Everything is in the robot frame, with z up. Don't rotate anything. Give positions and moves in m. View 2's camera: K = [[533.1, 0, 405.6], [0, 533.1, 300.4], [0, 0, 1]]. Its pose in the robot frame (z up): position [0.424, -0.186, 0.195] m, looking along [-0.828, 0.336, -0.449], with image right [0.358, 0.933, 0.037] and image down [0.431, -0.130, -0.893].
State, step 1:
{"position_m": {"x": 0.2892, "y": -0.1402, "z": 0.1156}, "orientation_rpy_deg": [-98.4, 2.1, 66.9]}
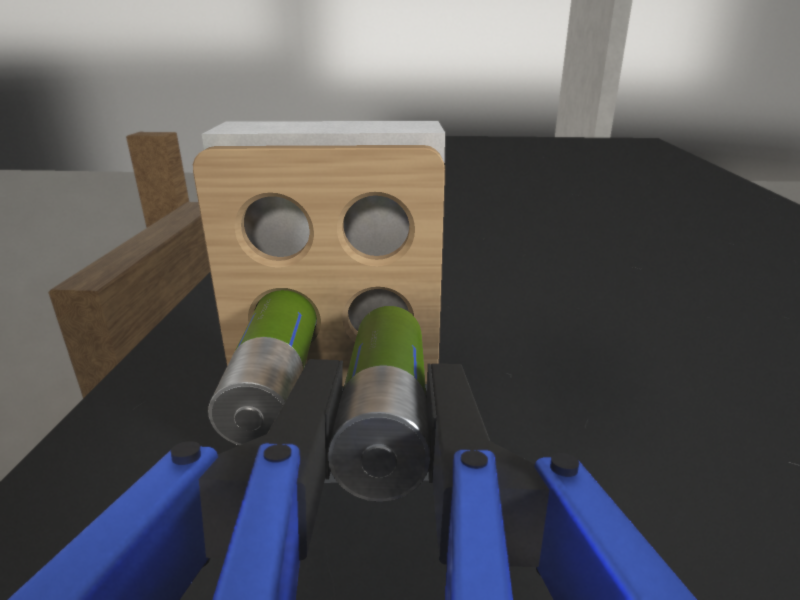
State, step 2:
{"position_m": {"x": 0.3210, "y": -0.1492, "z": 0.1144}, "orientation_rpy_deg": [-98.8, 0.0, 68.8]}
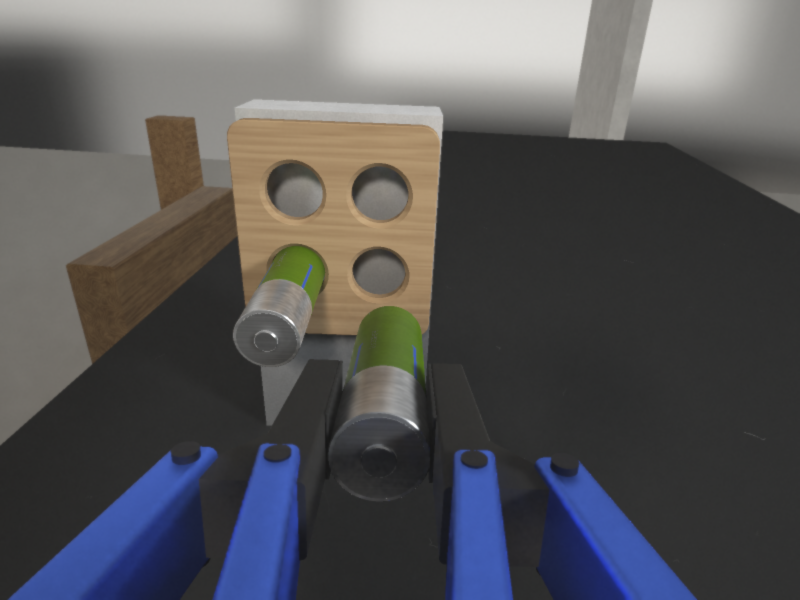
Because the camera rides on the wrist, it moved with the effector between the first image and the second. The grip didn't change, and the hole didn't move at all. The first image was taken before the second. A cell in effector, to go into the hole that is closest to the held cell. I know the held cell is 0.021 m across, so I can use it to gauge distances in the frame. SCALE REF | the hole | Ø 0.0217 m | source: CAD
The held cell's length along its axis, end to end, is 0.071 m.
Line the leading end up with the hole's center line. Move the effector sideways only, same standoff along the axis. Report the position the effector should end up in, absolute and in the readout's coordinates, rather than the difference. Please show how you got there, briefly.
Now at {"x": 0.3210, "y": -0.1492, "z": 0.1144}
Move by {"x": -0.0022, "y": -0.0056, "z": 0.0017}
x: 0.3210 - 0.0022 = 0.3188
y: -0.1492 - 0.0056 = -0.1548
z: 0.1144 + 0.0017 = 0.1161
Answer: {"x": 0.3188, "y": -0.1548, "z": 0.1161}
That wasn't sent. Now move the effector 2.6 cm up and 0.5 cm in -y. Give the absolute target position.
{"x": 0.3210, "y": -0.1542, "z": 0.1404}
